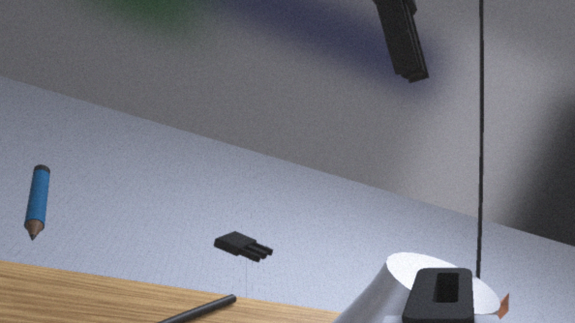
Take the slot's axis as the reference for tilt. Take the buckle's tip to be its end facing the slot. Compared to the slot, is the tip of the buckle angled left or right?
Right.
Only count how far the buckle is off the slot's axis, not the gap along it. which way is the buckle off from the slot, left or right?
left
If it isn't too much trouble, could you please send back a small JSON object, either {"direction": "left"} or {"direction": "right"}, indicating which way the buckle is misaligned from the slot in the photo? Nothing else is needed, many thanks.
{"direction": "left"}
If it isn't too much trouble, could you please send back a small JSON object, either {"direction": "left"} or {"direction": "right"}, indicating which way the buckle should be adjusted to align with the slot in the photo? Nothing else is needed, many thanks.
{"direction": "right"}
